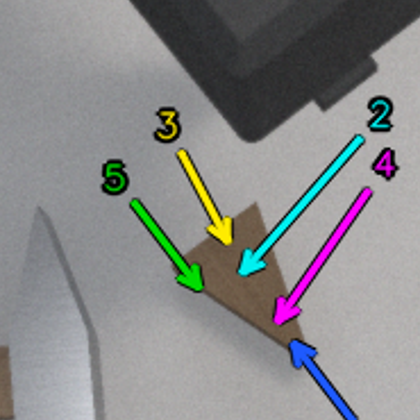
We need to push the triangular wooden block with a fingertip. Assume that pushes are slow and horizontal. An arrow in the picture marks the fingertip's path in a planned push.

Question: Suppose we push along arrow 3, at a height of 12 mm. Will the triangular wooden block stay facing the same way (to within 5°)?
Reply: Yes
